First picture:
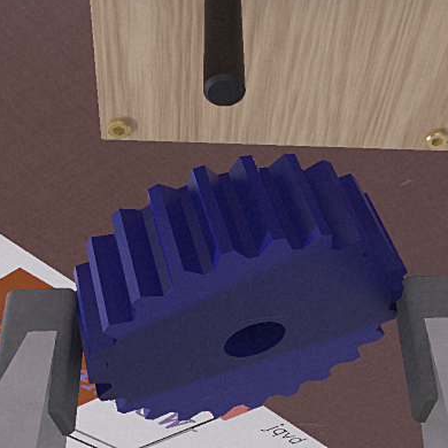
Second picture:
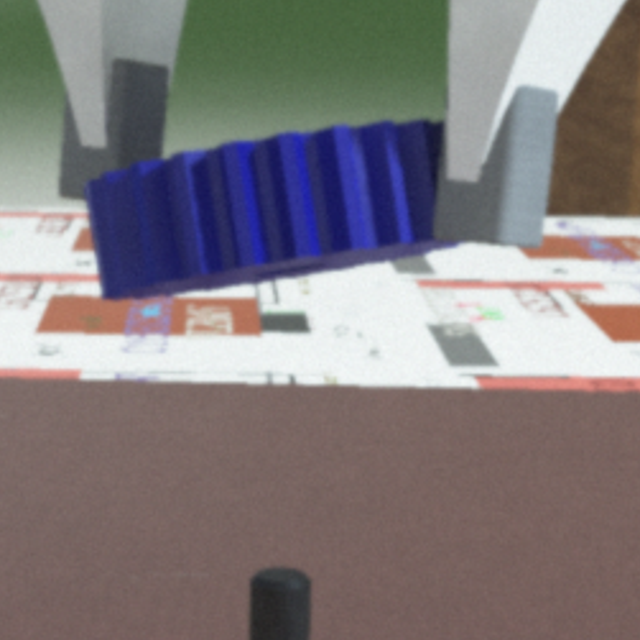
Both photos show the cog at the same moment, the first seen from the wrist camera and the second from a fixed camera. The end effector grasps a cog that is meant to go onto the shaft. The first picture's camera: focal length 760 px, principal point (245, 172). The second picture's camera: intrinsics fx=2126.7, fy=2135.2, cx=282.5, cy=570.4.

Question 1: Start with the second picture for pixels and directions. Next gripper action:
Swing the cog's rear end 10.2° to the right and 11.4° toward the viewer, pivoting on its leading end. Move the cog 0.5 mm toward the viewer. Then push it straight on.
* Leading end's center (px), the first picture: (228, 261)
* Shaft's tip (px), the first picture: (224, 93)
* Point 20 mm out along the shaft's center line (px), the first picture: (225, 164)
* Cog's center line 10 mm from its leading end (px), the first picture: (245, 312)
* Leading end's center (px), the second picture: (289, 270)
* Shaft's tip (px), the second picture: (280, 574)
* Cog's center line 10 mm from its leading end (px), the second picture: (277, 194)
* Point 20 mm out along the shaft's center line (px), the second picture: (283, 431)
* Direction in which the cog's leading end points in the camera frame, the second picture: [0.16, 0.98, 0.09]
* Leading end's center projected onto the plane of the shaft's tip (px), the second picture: (283, 573)
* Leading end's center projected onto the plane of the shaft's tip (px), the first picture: (224, 95)
